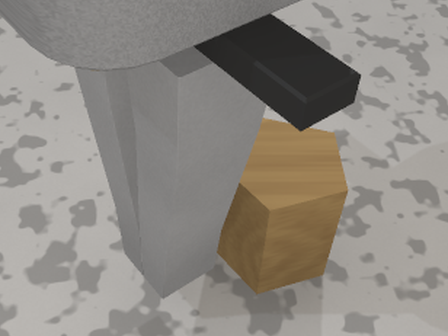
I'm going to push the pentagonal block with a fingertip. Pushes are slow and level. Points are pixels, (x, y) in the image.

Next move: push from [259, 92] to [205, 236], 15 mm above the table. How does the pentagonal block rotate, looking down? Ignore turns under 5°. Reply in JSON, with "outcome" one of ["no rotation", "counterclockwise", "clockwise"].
{"outcome": "counterclockwise"}
